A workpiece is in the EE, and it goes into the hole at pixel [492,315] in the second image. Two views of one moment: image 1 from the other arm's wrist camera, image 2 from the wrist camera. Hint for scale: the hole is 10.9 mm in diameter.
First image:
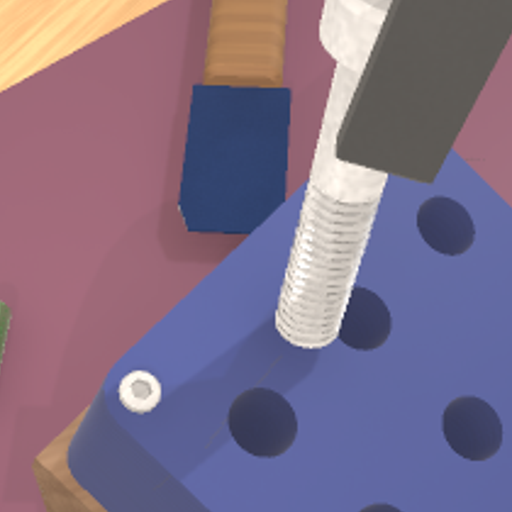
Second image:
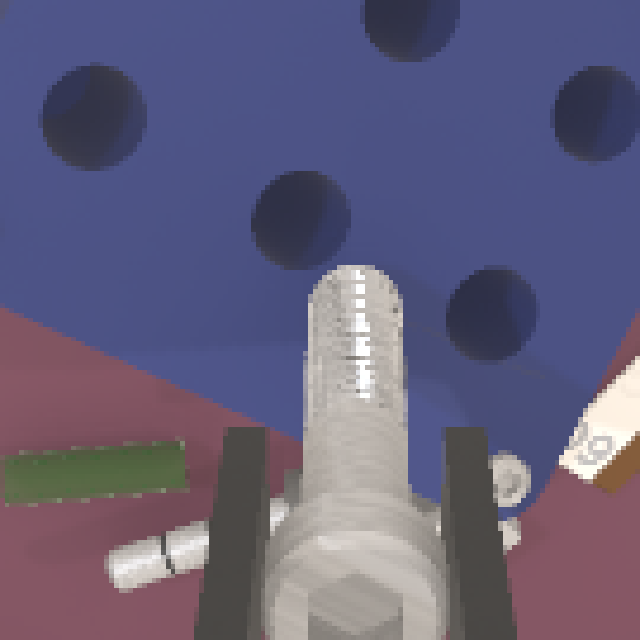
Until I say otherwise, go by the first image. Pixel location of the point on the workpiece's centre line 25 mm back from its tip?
(343, 194)

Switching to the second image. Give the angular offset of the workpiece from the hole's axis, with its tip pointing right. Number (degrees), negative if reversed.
+17.3

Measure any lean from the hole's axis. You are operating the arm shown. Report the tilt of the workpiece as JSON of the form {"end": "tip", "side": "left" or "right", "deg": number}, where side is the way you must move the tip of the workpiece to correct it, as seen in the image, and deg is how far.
{"end": "tip", "side": "left", "deg": 17.3}

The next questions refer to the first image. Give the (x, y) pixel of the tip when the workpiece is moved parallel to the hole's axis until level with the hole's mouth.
(301, 330)

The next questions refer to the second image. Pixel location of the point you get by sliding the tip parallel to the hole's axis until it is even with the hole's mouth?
(349, 299)

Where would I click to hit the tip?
(355, 304)

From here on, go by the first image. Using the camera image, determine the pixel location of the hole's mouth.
(263, 422)

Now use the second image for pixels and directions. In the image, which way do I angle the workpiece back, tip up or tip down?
Tip down

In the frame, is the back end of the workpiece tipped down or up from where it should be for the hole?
down

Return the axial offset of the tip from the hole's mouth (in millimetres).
2.0 mm

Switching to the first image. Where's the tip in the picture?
(306, 325)

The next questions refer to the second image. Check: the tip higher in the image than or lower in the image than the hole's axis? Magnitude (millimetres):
Higher, 3.2 mm

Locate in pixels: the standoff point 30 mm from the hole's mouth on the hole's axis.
(607, 396)

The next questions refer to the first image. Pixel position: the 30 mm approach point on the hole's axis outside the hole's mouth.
(345, 347)

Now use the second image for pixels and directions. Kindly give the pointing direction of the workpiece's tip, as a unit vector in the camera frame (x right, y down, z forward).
[0.00, -0.38, 0.92]

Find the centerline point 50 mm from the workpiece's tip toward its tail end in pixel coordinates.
(355, 589)
